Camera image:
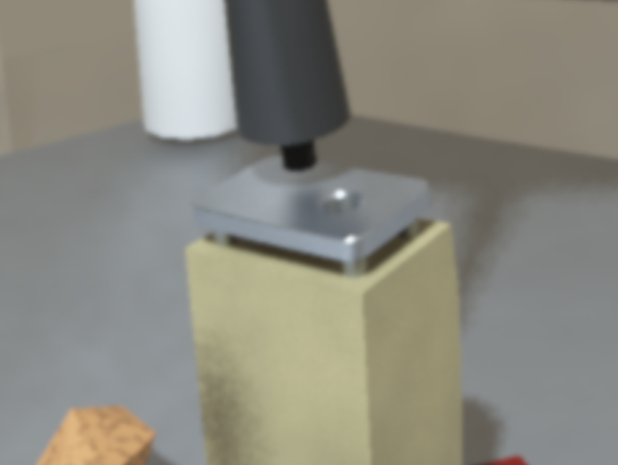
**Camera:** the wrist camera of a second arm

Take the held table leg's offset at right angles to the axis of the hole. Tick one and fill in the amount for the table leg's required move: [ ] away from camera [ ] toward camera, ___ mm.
Toward camera, 15.5 mm
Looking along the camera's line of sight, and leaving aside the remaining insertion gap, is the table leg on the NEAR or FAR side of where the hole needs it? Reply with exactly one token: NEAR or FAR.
FAR
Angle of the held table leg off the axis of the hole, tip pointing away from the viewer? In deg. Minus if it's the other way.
+2
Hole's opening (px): [340, 202]
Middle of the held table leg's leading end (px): [300, 165]
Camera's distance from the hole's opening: 27.3 cm
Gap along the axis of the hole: 3.7 mm
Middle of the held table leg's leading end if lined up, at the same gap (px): [337, 187]
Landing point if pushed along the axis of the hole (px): [302, 179]
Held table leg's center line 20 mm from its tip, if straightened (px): [286, 82]
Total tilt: 2°
